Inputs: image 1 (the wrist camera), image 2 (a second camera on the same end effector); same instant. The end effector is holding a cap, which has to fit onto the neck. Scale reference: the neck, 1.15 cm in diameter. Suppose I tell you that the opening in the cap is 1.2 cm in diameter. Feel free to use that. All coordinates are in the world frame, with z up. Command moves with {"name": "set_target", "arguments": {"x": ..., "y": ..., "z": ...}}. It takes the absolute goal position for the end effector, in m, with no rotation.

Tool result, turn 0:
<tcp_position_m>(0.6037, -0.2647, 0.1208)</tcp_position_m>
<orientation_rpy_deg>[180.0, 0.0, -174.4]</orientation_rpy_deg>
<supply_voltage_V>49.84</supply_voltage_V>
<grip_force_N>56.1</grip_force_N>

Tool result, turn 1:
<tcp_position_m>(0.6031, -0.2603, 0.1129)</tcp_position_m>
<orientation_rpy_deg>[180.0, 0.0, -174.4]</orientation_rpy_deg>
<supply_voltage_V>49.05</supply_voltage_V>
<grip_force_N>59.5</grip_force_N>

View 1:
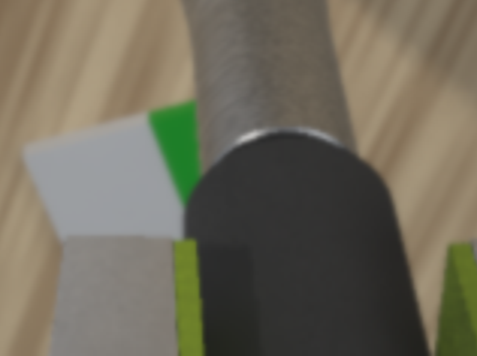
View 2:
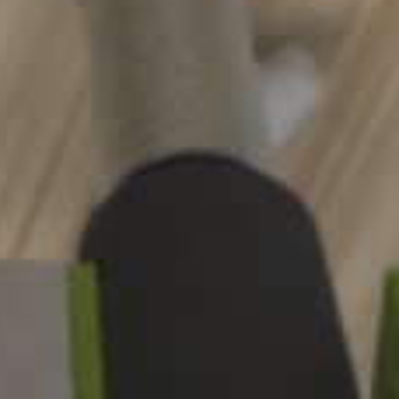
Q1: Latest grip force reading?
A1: 59.5 N
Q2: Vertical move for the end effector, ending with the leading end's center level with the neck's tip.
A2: {"name": "set_target", "arguments": {"x": 0.6031, "y": -0.2603, "z": 0.1105}}
